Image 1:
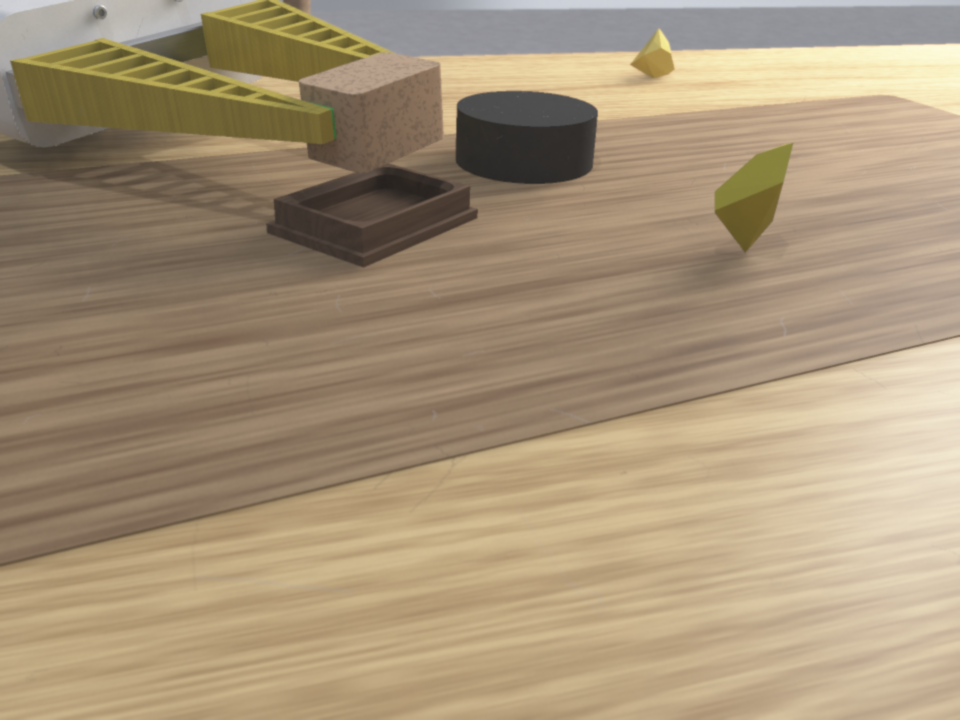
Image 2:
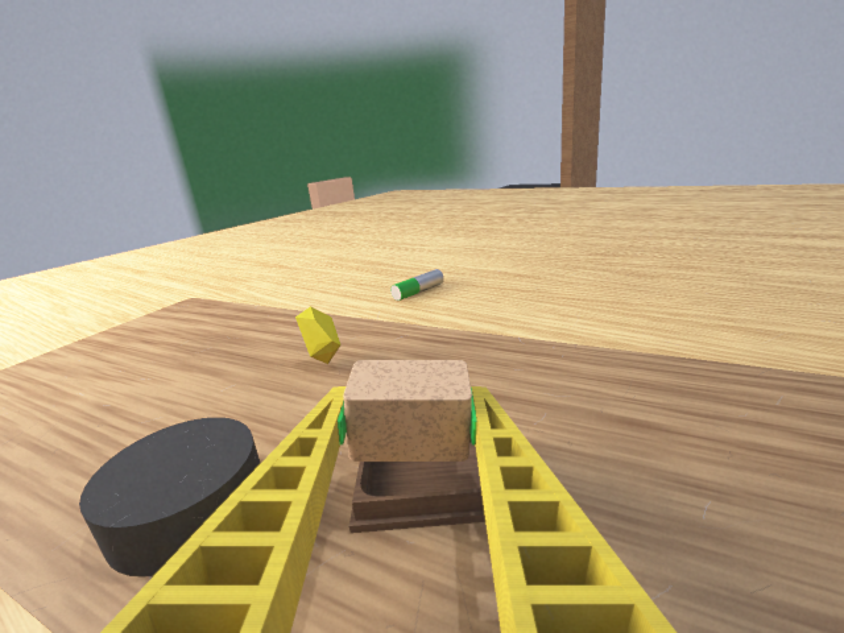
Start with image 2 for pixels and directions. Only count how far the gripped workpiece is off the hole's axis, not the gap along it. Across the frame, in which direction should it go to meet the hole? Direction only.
right
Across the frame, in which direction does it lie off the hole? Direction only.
left
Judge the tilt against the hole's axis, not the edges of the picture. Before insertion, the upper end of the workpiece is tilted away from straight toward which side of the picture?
Right
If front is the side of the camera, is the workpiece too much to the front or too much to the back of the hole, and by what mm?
Too much to the front, 3 mm.
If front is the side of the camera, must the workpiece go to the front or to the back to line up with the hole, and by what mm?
To the back, 3 mm.
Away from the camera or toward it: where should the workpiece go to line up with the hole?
Away from it
